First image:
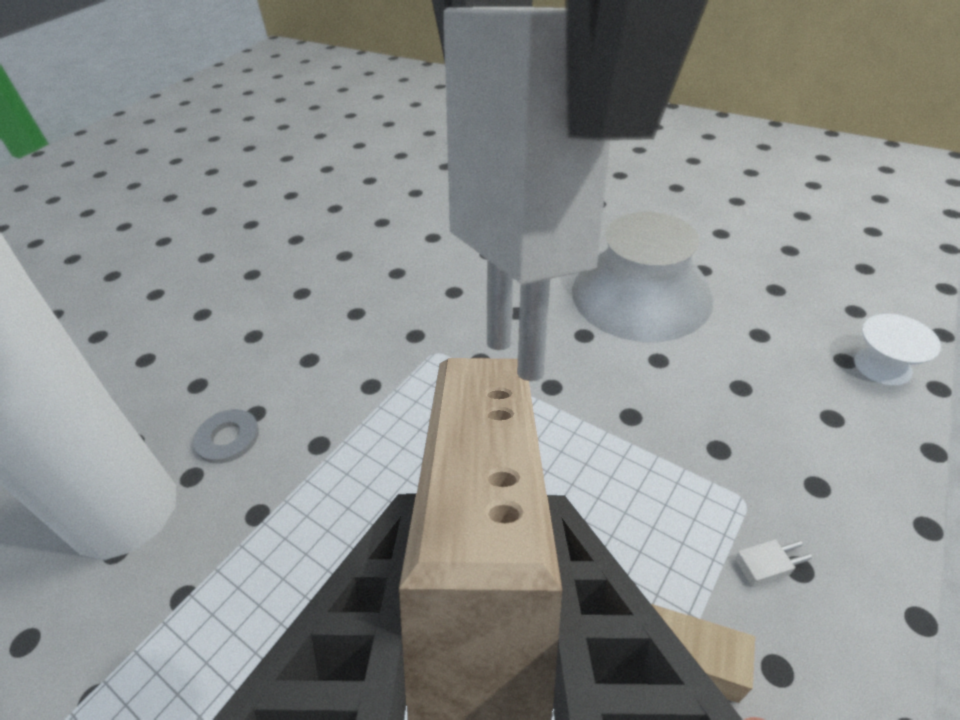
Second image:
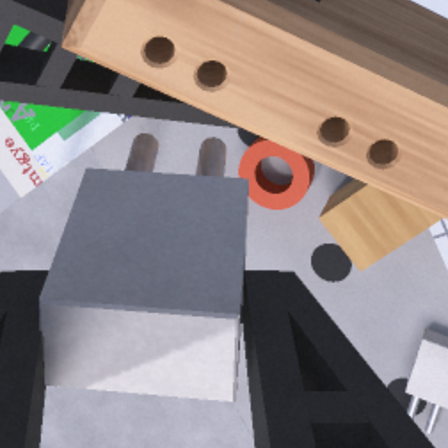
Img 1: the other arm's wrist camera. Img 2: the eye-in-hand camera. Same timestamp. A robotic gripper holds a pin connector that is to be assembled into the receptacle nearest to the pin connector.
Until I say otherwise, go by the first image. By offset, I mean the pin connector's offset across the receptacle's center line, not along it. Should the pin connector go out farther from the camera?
Yes
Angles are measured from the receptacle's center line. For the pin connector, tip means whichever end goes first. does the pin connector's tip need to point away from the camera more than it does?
no
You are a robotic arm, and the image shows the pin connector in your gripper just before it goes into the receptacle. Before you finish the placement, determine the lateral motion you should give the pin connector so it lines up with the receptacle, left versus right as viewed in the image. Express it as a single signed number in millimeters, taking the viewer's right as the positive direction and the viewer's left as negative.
-1 mm
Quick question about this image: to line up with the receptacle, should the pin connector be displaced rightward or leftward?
It should be displaced leftward.
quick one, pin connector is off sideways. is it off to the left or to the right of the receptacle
to the right
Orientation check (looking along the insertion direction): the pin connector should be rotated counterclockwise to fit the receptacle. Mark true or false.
False
